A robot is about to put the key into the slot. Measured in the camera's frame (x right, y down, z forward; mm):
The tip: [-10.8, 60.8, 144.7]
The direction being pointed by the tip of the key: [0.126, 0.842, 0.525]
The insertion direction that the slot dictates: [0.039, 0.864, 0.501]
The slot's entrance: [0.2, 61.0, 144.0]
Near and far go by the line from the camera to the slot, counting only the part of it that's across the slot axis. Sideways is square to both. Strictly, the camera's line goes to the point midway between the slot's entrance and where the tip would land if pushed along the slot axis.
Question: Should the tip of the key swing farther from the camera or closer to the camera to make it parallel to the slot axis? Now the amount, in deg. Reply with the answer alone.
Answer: closer, 1.3°
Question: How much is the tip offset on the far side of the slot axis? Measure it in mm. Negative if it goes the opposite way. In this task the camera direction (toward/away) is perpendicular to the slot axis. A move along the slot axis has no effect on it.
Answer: 1.9
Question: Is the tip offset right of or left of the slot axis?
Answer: left
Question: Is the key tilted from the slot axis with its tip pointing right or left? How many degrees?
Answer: right, 5.1°
